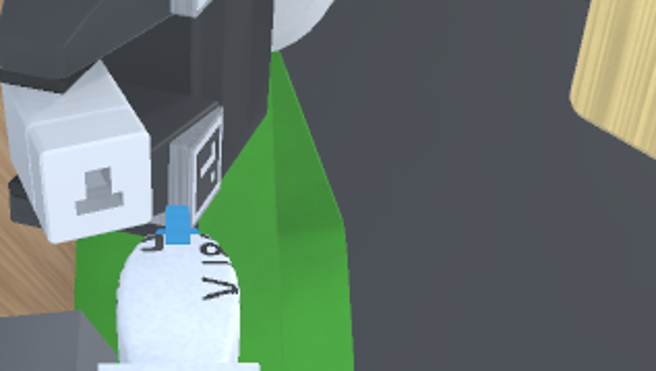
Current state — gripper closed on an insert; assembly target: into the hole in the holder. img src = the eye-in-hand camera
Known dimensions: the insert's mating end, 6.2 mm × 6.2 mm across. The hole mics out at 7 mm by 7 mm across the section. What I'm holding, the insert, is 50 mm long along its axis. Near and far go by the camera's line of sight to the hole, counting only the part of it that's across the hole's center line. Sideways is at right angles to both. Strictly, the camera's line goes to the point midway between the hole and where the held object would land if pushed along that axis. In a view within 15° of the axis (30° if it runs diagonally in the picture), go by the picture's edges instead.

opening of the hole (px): (98, 190)
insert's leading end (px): (177, 221)
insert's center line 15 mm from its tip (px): (178, 298)
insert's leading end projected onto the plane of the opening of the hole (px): (120, 127)
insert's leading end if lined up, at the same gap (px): (151, 287)
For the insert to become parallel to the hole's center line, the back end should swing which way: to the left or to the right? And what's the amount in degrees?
17.6 deg right
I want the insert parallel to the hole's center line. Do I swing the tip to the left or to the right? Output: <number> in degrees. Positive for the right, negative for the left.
-17.6
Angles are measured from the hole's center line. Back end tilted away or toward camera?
toward
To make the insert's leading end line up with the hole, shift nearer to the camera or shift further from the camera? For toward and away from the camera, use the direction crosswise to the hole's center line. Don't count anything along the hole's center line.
further
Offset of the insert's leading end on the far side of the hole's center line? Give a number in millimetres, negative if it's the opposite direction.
-7.4
